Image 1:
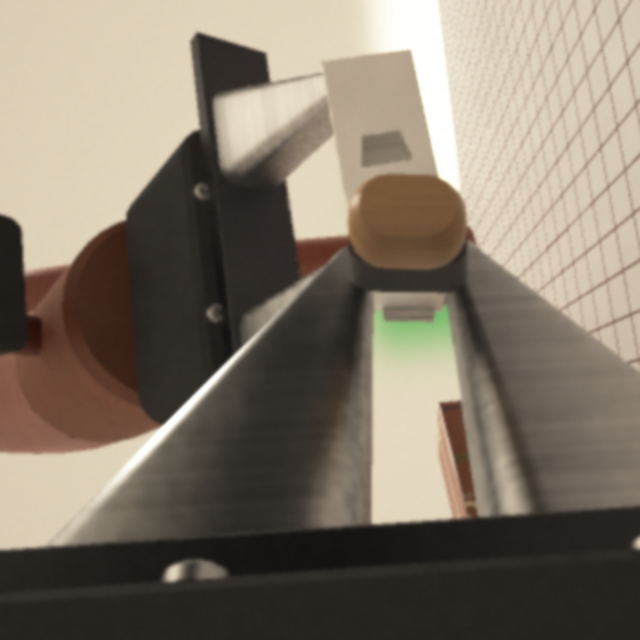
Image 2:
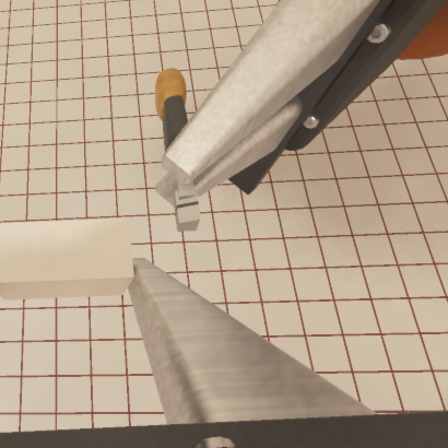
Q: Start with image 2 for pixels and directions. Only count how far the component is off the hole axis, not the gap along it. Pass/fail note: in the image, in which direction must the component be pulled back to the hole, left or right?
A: Left

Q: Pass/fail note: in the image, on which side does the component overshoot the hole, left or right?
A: Right
